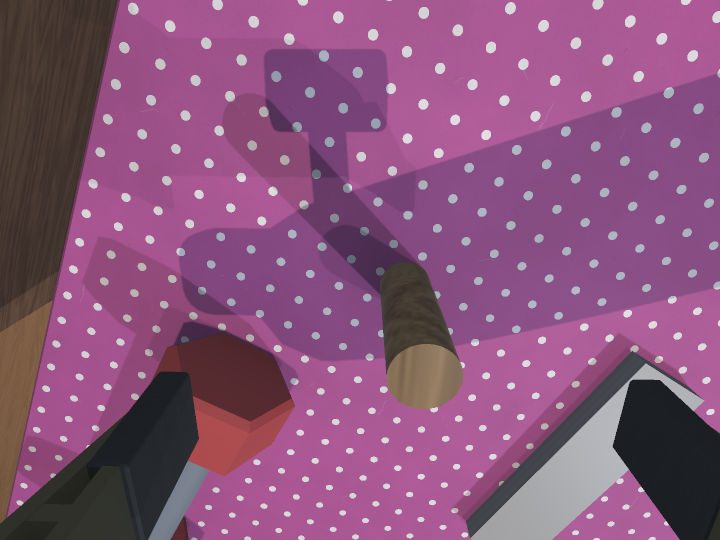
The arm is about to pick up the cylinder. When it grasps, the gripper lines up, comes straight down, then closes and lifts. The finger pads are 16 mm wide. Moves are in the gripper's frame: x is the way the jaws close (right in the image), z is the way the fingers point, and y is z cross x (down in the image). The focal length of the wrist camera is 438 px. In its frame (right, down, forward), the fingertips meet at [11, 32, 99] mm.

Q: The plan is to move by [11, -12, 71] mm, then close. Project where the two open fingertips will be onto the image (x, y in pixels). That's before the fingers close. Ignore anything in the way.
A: [292, 256] and [552, 260]

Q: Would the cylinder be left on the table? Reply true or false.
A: true
